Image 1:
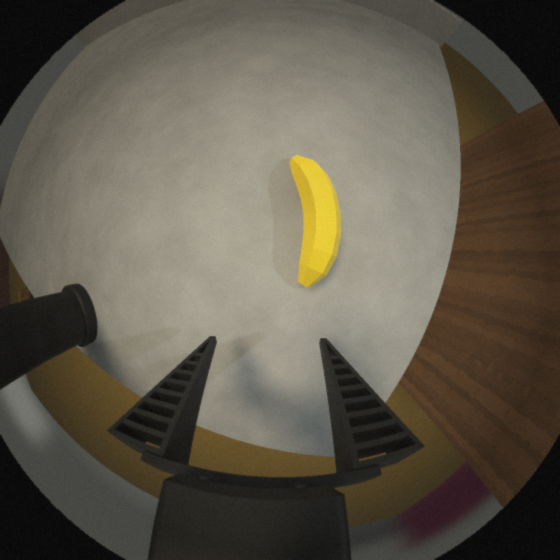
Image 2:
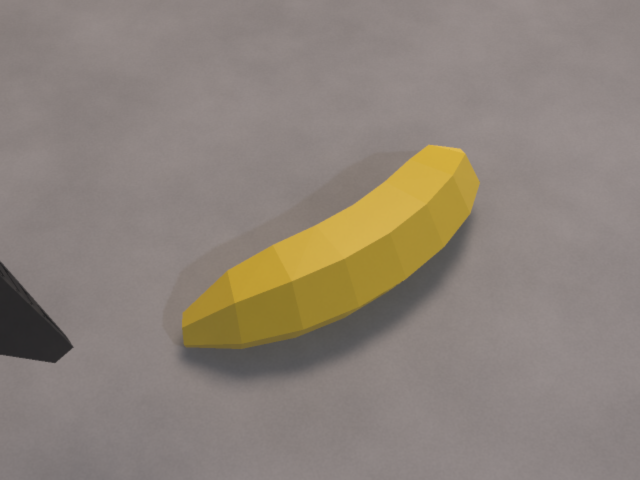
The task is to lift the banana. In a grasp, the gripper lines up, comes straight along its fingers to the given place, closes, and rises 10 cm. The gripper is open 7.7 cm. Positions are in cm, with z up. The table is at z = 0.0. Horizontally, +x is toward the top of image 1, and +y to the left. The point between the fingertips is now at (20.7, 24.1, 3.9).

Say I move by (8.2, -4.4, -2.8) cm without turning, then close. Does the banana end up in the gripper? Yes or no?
Yes

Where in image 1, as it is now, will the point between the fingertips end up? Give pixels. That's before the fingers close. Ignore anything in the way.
(321, 231)

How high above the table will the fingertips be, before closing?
1.1 cm

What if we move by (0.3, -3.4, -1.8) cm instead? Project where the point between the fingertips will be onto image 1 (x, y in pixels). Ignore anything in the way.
(310, 328)

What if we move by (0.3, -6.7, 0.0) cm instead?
(356, 334)

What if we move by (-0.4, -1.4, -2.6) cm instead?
(286, 333)

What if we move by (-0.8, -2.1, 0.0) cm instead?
(295, 350)

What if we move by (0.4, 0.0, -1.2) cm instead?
(268, 330)
